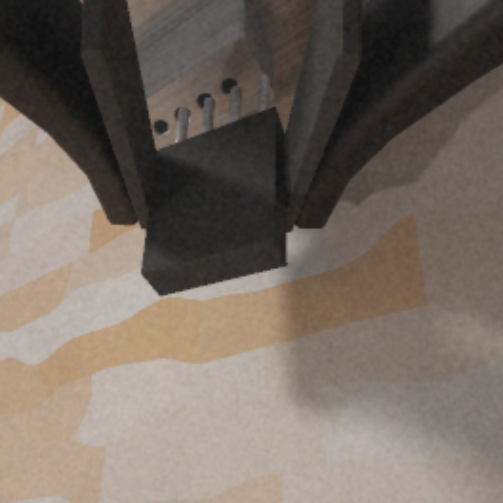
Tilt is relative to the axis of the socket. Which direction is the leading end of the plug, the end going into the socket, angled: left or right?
right
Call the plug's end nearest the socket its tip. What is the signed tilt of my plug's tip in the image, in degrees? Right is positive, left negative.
1.7°
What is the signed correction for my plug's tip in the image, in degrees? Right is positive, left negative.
-1.7°
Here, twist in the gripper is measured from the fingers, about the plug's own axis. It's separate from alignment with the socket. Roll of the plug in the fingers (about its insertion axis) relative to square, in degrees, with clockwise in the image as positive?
-24.4°
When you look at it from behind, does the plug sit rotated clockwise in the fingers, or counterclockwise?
counterclockwise
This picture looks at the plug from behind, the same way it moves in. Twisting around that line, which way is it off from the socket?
Clockwise.
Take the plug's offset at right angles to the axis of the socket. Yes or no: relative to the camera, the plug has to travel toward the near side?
No
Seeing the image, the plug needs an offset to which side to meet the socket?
The left
